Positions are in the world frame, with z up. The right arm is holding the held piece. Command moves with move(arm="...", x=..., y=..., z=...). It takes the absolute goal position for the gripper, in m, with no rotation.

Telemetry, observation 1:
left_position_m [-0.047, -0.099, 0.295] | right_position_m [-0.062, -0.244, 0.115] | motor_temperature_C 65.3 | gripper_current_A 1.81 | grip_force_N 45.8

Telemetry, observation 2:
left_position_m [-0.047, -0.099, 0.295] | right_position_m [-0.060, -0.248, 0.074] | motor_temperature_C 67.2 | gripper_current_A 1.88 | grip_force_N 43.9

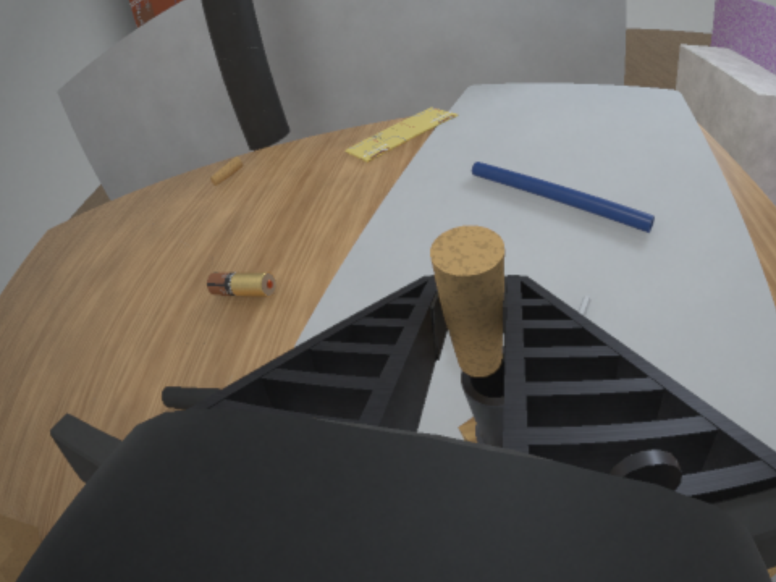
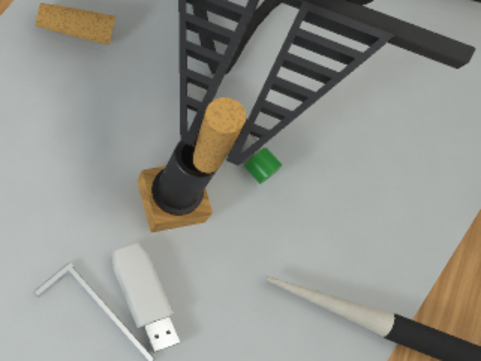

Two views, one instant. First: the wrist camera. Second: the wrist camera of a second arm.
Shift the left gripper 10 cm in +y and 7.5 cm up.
move(arm="left", x=-0.047, y=0.001, z=0.370)
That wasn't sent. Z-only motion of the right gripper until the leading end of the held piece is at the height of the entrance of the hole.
move(arm="right", x=-0.060, y=-0.248, z=0.069)
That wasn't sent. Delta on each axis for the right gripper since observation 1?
[0.002, -0.004, -0.041]
